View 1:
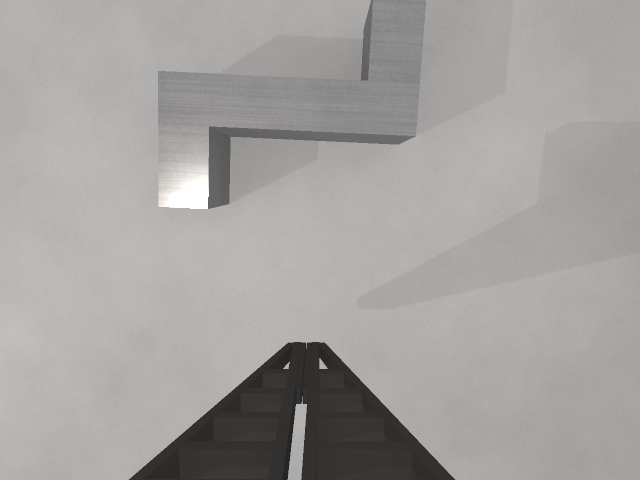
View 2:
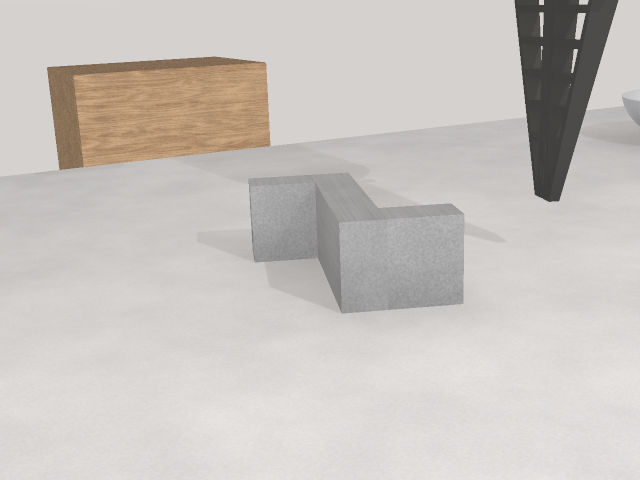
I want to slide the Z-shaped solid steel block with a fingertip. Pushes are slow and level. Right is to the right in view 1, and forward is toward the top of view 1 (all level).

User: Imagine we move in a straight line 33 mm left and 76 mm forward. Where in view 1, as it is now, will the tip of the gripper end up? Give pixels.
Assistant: (194, 106)

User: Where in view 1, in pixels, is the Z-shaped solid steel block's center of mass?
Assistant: (291, 111)

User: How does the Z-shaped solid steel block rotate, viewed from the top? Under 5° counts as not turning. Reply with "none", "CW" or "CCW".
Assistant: CW
